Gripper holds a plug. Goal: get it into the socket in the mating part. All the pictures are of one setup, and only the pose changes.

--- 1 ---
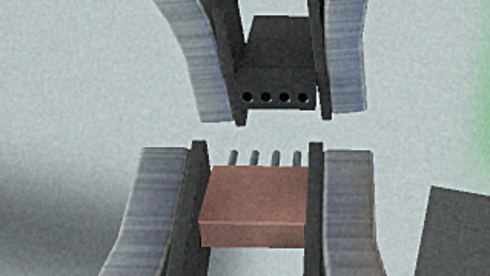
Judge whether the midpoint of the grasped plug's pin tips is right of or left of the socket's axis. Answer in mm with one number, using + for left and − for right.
0.0
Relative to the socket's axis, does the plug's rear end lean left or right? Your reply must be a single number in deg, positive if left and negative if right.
0
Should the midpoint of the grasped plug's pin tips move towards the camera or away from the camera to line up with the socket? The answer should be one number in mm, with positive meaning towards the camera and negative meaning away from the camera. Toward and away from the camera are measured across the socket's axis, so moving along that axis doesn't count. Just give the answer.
0.0
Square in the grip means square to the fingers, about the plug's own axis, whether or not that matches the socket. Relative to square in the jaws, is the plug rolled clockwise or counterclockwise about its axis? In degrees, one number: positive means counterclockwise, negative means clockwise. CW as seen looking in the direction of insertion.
0
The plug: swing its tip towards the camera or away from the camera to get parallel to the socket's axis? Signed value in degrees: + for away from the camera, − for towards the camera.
0

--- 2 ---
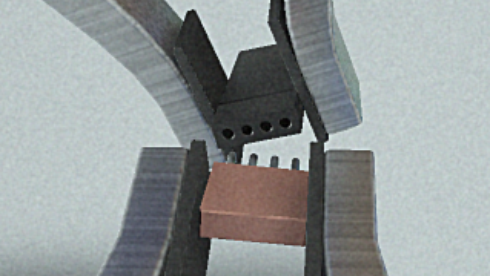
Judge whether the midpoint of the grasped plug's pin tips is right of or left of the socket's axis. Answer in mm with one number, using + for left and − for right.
-2.5
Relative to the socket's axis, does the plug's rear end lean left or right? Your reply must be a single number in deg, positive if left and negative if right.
-1
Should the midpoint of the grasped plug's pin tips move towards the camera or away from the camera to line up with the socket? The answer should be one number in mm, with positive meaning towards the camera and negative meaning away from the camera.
0.1
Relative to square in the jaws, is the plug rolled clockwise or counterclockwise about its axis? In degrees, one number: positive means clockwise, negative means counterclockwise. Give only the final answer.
6
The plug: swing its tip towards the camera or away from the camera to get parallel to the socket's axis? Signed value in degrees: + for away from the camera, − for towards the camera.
-2

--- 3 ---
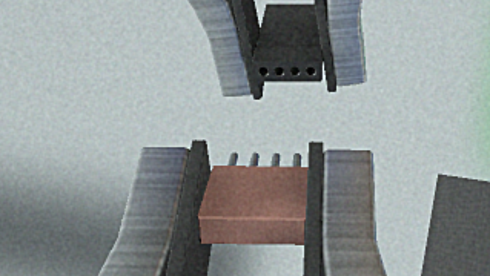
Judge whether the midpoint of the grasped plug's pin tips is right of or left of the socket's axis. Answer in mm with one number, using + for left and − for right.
1.5
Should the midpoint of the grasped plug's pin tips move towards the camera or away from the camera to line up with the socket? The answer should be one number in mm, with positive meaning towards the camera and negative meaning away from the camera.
-5.0
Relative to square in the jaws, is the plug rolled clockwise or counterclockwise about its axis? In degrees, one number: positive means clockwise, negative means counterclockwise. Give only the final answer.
0
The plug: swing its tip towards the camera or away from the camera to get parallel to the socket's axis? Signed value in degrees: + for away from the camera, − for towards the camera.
-3

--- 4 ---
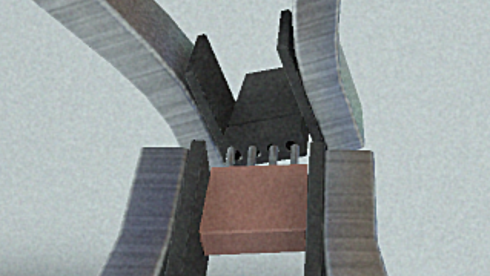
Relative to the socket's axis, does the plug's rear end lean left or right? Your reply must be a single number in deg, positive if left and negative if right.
-4
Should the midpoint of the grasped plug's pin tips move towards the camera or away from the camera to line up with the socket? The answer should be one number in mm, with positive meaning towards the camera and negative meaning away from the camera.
-7.0
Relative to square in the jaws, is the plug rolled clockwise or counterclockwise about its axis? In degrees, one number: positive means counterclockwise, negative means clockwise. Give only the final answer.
3
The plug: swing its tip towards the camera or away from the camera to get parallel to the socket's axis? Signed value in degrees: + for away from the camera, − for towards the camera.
9

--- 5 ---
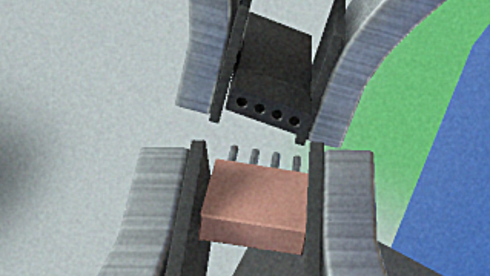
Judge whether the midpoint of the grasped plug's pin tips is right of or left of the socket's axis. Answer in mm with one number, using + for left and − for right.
-0.4
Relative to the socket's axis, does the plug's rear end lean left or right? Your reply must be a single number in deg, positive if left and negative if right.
2
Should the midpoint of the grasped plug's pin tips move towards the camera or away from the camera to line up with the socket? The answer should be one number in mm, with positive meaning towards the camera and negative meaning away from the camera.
-1.6
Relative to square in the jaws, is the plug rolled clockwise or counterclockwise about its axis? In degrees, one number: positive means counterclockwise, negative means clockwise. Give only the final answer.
-10
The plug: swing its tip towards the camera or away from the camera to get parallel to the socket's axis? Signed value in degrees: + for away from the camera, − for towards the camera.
-1

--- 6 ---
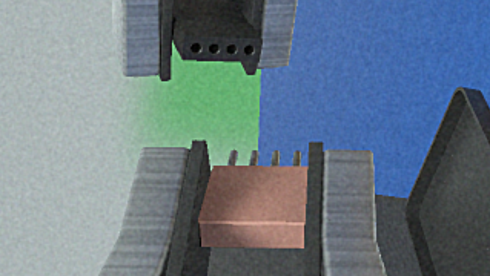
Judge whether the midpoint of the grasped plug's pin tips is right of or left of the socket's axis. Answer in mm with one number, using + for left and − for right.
0.9
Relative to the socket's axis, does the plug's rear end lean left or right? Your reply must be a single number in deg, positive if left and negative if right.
22
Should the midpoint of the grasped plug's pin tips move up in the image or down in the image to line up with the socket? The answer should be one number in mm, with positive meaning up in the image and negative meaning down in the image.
6.0
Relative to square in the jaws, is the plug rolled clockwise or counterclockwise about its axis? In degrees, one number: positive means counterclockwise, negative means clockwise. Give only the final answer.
0

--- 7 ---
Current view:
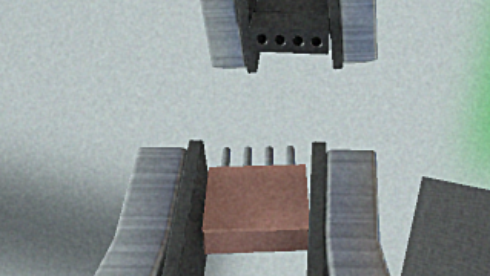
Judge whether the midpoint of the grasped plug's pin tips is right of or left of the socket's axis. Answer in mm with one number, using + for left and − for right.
2.1
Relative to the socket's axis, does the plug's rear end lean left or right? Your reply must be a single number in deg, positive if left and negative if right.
-5
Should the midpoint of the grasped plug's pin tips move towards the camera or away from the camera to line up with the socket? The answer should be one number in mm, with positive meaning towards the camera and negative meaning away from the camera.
8.8
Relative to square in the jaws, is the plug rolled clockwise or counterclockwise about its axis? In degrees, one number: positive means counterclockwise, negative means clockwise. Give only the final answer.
0
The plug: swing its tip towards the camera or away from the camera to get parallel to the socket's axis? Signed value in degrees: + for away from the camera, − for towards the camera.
4

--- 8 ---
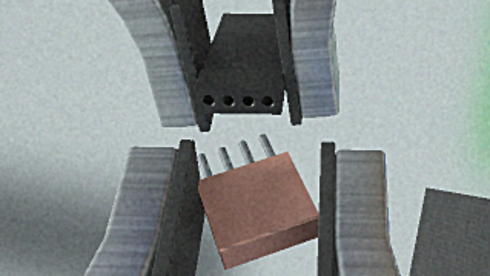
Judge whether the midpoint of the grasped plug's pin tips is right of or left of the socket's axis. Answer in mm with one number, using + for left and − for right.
-0.9
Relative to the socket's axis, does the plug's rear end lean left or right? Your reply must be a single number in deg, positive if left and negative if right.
-23
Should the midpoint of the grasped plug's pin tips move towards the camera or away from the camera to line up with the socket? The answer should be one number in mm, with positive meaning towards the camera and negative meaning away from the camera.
2.0
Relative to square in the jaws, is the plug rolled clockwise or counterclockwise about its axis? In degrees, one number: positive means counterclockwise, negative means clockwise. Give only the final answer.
7
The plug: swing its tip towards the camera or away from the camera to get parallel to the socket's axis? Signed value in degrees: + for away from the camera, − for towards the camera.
4
